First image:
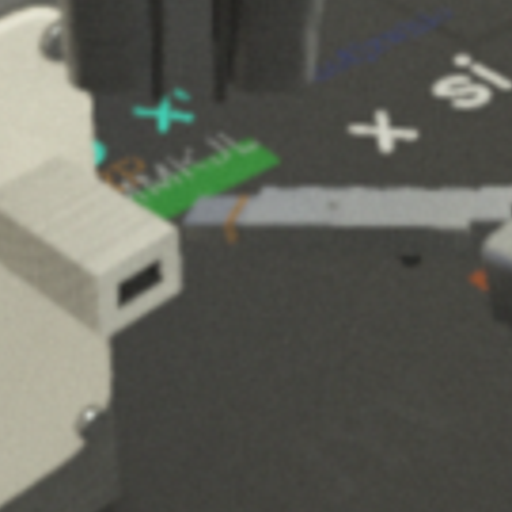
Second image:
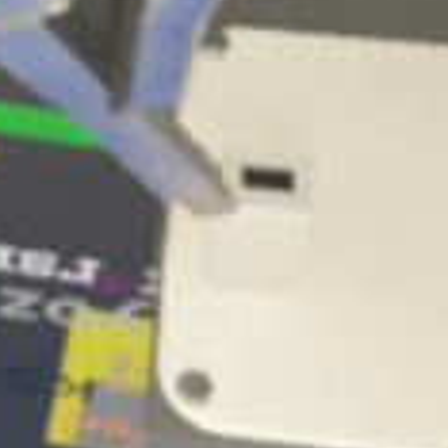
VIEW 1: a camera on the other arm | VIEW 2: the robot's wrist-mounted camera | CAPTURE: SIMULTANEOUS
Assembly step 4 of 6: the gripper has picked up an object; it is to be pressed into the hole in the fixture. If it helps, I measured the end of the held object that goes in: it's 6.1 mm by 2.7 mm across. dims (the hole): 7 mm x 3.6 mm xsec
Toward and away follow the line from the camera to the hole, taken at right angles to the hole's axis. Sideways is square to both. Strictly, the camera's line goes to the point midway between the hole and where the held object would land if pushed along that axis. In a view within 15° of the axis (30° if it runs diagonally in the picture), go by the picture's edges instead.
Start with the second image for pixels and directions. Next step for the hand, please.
Swing the object's tail end 24° to the right and 16° away from the viewer, pivoting on its tip. Shift the object 6.2 mm to the right and 8.3 mm away from the viewer. Then slide it straight in.
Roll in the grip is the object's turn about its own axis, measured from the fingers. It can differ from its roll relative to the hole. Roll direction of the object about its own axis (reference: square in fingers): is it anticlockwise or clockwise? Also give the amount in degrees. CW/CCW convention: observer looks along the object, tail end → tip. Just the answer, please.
Clockwise, 6°
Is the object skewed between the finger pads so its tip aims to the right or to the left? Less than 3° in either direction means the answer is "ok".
Right
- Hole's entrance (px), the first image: [139, 283]
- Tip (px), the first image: [193, 218]
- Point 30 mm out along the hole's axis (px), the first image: [317, 402]
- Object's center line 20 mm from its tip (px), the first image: [346, 221]
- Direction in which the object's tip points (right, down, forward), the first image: [-0.91, 0.03, 0.41]
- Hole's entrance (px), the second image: [267, 178]
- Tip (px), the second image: [216, 207]
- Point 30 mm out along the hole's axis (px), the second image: [296, 41]
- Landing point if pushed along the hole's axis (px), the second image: [214, 217]
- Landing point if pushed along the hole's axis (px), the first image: [179, 209]
